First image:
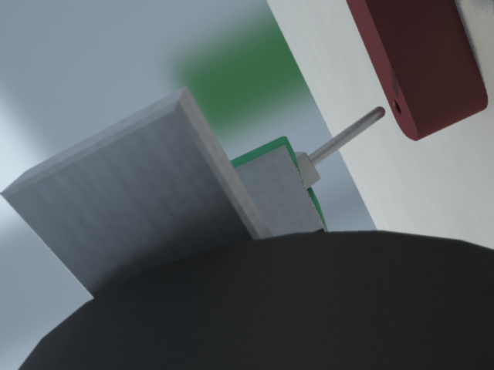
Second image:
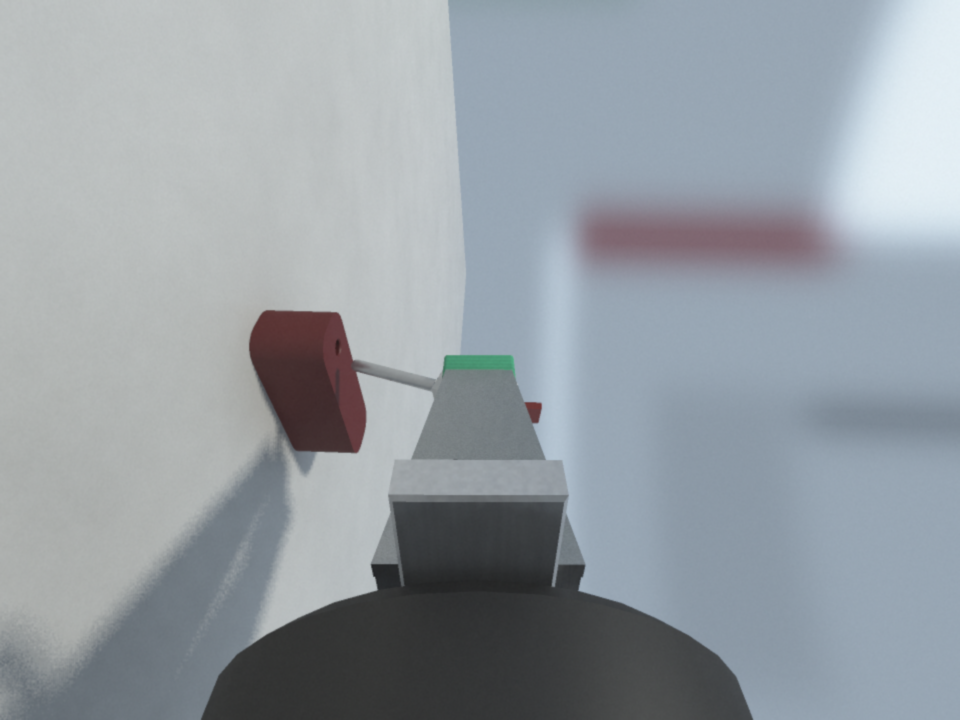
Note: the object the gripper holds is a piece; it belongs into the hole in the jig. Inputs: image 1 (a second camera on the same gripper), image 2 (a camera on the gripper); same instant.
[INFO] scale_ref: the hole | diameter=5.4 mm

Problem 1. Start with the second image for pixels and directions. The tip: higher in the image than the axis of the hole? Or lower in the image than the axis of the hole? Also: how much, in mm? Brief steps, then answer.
Tip at (352, 364), hole at (338, 347)
Gap along the axis ≈ 5.4 mm
Pushed straight in, it lands at (336, 363)
Its miss has a component of 16.1 px toward the bottom of the picture
Scale that way ≈ 3.02 px/mm
Offset = 16.1 / 3.02 = 5.3 mm
Answer: 5.3 mm lower
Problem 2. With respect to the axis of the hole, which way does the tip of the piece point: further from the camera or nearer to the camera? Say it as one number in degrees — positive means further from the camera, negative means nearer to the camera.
+19
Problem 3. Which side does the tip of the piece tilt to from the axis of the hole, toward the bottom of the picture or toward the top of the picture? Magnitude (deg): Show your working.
Tip at (352, 364)
30 mm back along its center line: (432, 385)
If it were straight, that would be at (443, 367)
The difference has a component of 17.5 px toward the bottom of the picture
At about 3.15 px/mm, that's 17.5 / 3.15 = 5.6 mm
Its rear end leans asin(5.6 / 30) = 11° that way, so its tip points toward the top of the picture
Answer: 11° up
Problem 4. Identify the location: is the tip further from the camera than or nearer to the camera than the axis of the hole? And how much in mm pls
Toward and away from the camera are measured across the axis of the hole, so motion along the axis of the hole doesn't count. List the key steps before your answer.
The second image: tip at (352, 364), hole at (338, 347)
The first image: tip at (383, 109), hole at (396, 107)
Let g be the gap along the axis, d the offset away from the second image's camera, and s the offset downward in the second image
s ≈ 5.3 mm
In the second image it looks 4.6 mm out along the axis: 0.95 g + 0.31 d - 0.01 s = 4.6
In the first image it looks -1.4 mm across the axis (down is positive): -0.84 d - 0.54 s = -1.4
Solving: g = 5.5 mm, d = -1.7 mm
Answer: 1.7 mm nearer
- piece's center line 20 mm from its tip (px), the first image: (337, 142)
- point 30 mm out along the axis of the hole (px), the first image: (317, 145)
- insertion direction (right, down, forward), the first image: [0.89, -0.43, -0.16]
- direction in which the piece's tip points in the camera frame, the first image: [0.80, -0.57, 0.17]
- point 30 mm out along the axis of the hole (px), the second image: (428, 350)
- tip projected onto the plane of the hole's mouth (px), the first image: (398, 101)
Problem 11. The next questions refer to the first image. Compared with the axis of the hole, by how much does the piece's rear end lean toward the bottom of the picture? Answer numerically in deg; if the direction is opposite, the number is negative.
+9
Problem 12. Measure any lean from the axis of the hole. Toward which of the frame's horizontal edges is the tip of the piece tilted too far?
Toward the top edge
